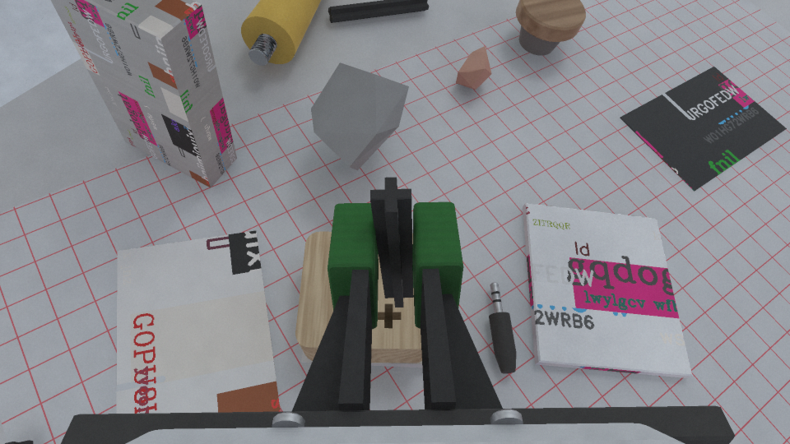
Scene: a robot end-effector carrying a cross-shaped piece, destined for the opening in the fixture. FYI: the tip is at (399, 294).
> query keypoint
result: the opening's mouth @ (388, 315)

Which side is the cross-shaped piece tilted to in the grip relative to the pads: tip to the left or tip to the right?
right
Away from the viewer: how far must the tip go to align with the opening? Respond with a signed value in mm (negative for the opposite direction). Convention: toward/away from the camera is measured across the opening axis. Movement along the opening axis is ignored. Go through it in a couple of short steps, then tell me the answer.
Tip at (399, 294), opening at (388, 315)
Gap along the axis ≈ 26.4 mm
Pushed straight in, it lands at (397, 321)
Its miss has a component of 5.3 px toward the viewer
Scale that way ≈ 2.72 px/mm
Offset = 5.3 / 2.72 = 1.9 mm
Final answer: 1.9
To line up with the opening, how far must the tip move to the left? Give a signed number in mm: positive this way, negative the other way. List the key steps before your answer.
Tip at (399, 294), opening at (388, 315)
Gap along the axis ≈ 26.4 mm
Pushed straight in, it lands at (397, 321)
Its miss has a component of 9.5 px to the right
Scale that way ≈ 2.82 px/mm
Offset = 9.5 / 2.82 = 3.4 mm
Final answer: 3.4
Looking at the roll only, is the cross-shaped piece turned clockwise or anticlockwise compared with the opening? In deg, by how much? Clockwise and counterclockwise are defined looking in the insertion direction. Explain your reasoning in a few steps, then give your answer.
Across its tip, its midline runs from (384, 294) to (413, 293)
Matched to the opening, that would run from (384, 294) to (413, 294)
So it's rolled about 1° anticlockwise
Final answer: anticlockwise, 1 degree
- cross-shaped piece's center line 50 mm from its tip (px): (392, 211)
